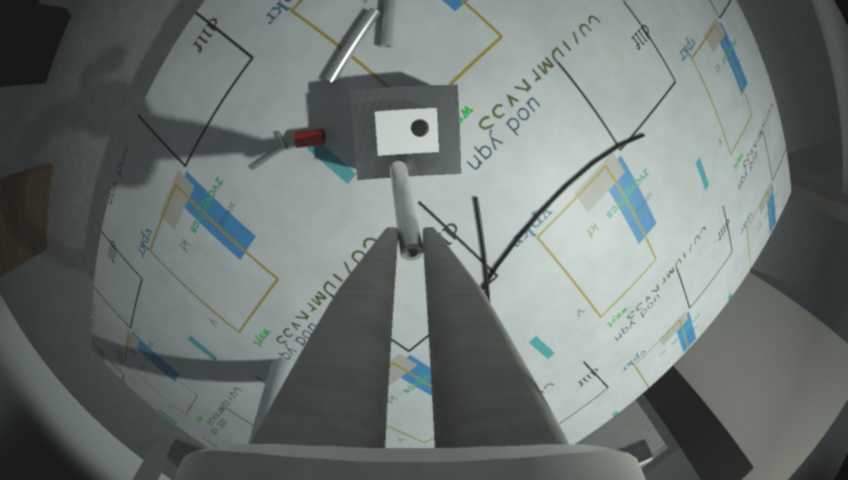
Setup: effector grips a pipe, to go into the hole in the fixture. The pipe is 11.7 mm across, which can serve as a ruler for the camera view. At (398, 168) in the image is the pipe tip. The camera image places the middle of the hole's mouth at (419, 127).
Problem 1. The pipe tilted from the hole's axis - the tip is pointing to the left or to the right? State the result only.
Left
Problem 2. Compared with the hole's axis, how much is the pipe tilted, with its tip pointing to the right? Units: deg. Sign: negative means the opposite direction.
-5
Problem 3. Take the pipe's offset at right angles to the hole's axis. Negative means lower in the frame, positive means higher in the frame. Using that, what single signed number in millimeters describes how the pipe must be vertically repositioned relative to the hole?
+28.4 mm
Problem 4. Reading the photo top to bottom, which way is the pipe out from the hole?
Toward the bottom
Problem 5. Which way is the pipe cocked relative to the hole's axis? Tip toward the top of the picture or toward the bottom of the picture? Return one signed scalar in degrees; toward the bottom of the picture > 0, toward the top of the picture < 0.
-22
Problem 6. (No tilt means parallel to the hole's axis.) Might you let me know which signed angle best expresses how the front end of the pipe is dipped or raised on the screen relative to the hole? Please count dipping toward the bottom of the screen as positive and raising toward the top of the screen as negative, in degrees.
-22°
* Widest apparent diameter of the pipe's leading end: 17 px
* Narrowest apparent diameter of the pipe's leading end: 14 px
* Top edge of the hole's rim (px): (419, 118)
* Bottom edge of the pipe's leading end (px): (398, 175)
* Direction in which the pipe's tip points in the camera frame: [-0.11, -0.68, 0.73]
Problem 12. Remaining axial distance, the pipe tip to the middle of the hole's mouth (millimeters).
Hard to tell when looking along the axis: probably 0 to 12 mm. A side view would help.
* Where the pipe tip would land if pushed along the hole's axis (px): (398, 167)
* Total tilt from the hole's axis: 23 deg
